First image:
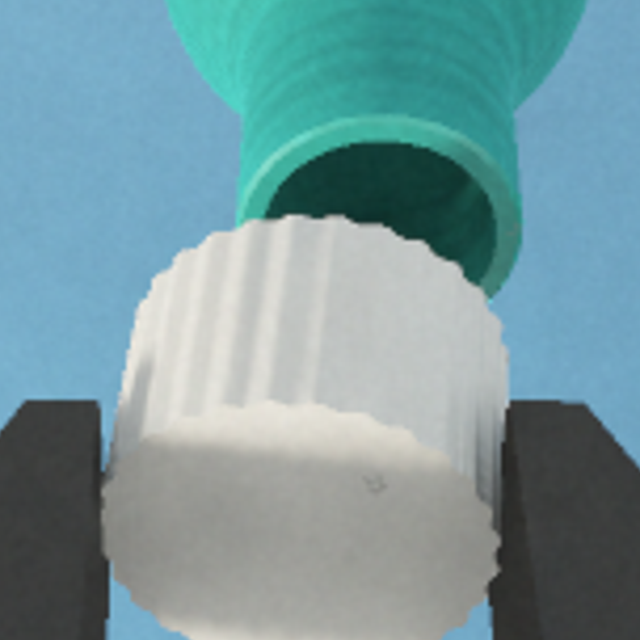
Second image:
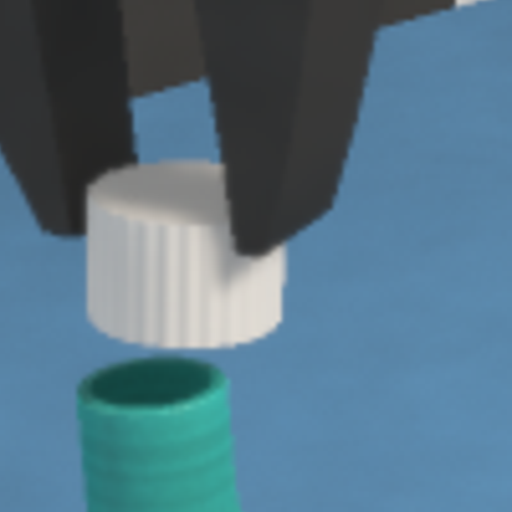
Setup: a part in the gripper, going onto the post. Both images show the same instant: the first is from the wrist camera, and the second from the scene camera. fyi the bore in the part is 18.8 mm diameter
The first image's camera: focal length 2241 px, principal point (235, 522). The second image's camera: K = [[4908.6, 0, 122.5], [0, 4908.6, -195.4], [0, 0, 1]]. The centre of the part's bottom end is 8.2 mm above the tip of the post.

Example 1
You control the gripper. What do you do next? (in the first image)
Swing the part's rear end 4° to the right and 3° toward the viewer, pivoting on its leading end. Shift the part 3.7 mm to the right and 3.0 mm toward the viewer. Then guide it straight on.
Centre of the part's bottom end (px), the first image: (319, 359)
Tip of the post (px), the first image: (379, 237)
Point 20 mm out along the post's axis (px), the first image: (381, 456)
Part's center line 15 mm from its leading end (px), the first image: (296, 542)
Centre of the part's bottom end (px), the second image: (184, 314)
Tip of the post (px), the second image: (151, 383)
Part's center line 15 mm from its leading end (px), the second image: (185, 194)
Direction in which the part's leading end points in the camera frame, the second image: [-0.01, 0.97, 0.25]
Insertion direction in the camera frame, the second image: [0.09, 0.96, 0.26]
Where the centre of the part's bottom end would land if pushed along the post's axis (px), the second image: (190, 378)
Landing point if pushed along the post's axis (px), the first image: (320, 275)
